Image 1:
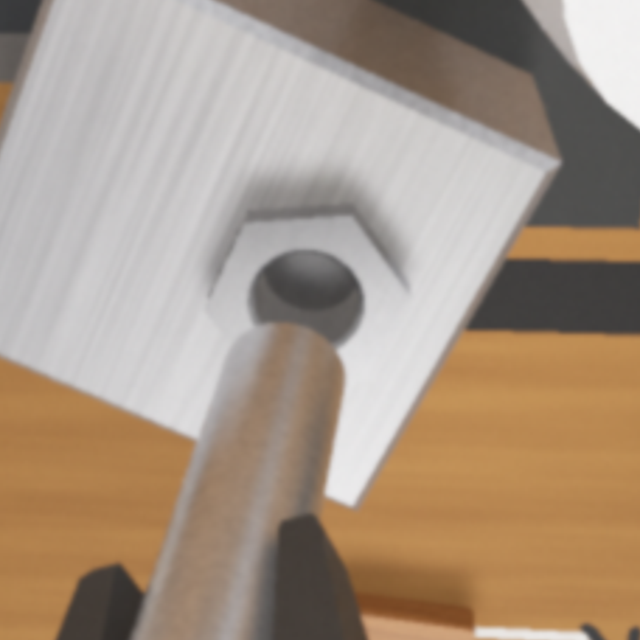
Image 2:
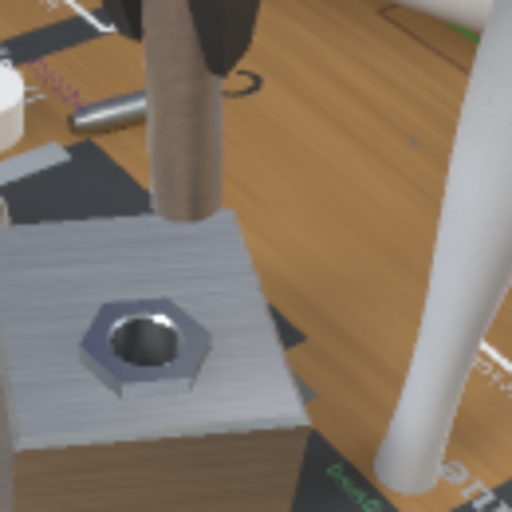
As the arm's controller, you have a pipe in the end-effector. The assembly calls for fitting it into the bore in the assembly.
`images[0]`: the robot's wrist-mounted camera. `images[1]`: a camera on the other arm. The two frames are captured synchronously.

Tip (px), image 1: [284, 376]
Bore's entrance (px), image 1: [306, 304]
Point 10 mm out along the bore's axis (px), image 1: [300, 338]
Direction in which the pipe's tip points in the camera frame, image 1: [0.17, -0.55, 0.82]
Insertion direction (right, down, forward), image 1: [0.11, -0.46, 0.88]
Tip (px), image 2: [186, 200]
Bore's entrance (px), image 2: [145, 339]
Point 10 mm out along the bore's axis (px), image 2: [149, 302]
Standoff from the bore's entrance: 32 mm
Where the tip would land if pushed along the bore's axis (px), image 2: [170, 327]
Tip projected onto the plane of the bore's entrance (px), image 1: [304, 259]

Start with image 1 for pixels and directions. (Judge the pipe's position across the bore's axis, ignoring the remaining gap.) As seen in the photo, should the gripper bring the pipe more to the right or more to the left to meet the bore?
It should bring it more to the right.

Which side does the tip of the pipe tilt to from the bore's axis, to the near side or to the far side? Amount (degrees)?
Near side, 6°

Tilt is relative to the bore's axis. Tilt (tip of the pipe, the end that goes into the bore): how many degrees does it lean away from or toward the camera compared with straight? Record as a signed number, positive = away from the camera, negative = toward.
-6°

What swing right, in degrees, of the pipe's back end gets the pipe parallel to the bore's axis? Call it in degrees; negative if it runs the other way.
3

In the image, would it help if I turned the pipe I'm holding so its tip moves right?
No

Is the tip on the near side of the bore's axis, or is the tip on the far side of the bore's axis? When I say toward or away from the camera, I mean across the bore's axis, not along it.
Near side

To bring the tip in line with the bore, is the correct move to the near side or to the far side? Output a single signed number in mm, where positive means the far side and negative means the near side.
6
